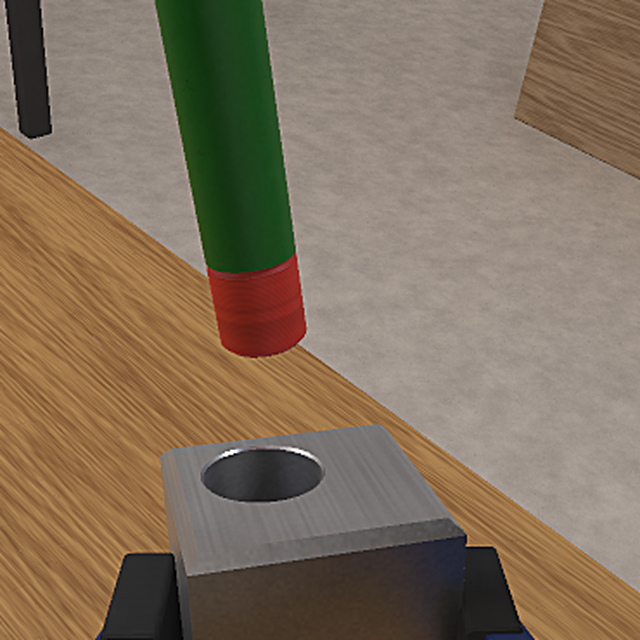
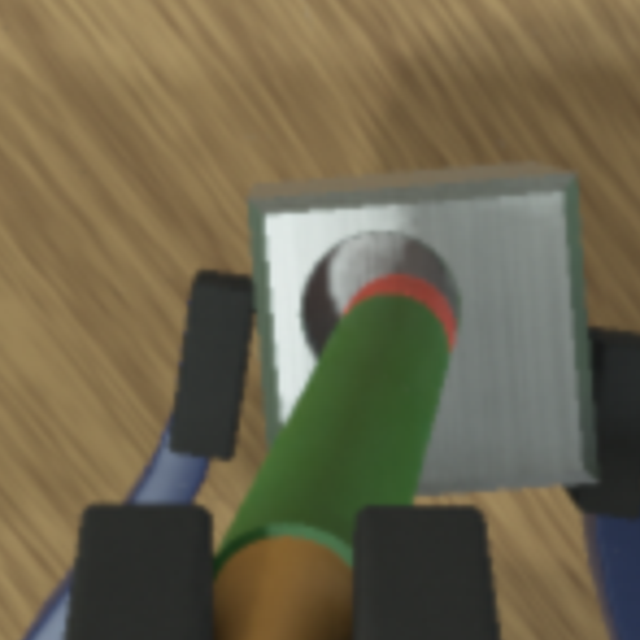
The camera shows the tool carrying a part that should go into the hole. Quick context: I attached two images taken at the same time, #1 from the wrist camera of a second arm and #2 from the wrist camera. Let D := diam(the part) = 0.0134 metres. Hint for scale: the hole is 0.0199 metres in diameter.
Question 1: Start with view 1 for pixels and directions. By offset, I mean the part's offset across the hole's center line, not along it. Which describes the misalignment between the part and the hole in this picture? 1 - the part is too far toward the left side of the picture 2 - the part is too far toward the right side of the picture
2
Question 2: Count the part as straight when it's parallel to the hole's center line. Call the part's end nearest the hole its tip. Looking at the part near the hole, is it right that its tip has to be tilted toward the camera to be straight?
Yes
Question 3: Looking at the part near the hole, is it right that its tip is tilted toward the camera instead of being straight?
No
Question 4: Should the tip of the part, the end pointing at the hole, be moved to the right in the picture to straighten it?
No
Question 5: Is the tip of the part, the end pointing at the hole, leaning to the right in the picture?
Yes
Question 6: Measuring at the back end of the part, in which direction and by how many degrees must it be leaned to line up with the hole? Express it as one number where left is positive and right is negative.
-6°
